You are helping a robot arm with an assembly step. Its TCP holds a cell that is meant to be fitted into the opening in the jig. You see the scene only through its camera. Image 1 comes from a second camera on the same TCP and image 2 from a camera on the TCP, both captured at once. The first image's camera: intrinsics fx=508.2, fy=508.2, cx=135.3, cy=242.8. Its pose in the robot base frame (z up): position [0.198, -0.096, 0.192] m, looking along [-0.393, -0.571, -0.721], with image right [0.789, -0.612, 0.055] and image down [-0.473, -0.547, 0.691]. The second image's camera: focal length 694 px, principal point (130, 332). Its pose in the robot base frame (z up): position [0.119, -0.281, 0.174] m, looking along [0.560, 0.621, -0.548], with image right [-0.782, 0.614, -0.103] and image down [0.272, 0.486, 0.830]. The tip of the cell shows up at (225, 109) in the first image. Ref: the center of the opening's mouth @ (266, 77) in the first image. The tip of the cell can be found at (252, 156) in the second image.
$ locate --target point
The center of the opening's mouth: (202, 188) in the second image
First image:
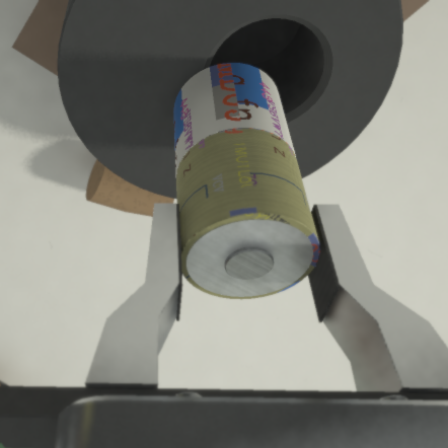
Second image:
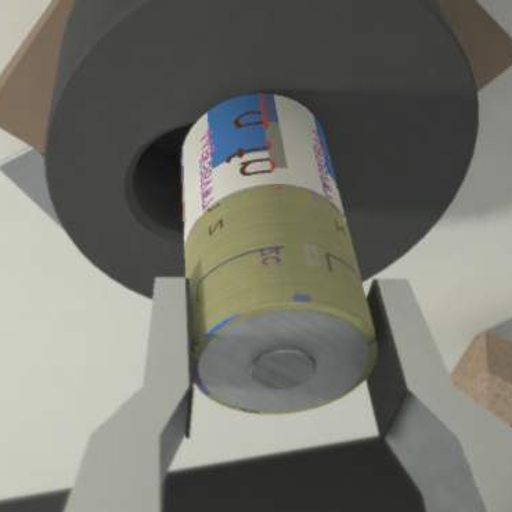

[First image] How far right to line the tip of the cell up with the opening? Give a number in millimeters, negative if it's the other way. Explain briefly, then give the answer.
Tip at (225, 109), opening at (266, 77)
Gap along the axis ≈ 1.4 mm
Pushed straight in, it lands at (225, 107)
Its miss has a component of 45.7 px left
Scale that way ≈ 3.35 px/mm
Offset = 45.7 / 3.35 = 13.6 mm
Answer: 13.6
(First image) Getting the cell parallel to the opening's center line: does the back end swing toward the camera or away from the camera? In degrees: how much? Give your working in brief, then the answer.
Tip at (225, 109)
50 mm back along its center line: (243, 227)
If it were straight, that would be at (243, 227)
The difference has a component of 0.0 px away from the camera
At about 2.61 px/mm, that's 0.0 / 2.61 = 0.0 mm
Its back end leans asin(0.0 / 50) = 0° that way
Answer: 0°
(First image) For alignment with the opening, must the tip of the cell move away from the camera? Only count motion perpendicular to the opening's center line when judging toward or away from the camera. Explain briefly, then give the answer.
The first image: tip at (225, 109), opening at (266, 77)
The second image: tip at (252, 156), opening at (202, 188)
Let g be the gap along the axis, d the offset away from the first image's camera, and s the offset to the right in the first image
s ≈ -13.6 mm
In the first image it looks 5.5 mm out along the axis: 0.56 g + 0.83 d + 0.06 s = 5.5
In the second image it looks -6.3 mm out along the axis: 0.63 g - 0.76 d + 0.15 s = -6.3
Solving: g = 1.3 mm, d = 6.7 mm
Answer: No
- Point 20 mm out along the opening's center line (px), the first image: (276, 117)
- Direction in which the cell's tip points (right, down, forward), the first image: [0.02, -0.76, 0.64]
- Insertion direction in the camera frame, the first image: [0.02, -0.76, 0.64]
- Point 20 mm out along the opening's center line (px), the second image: (205, 244)
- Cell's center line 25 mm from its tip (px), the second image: (262, 228)
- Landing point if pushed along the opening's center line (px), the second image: (251, 152)
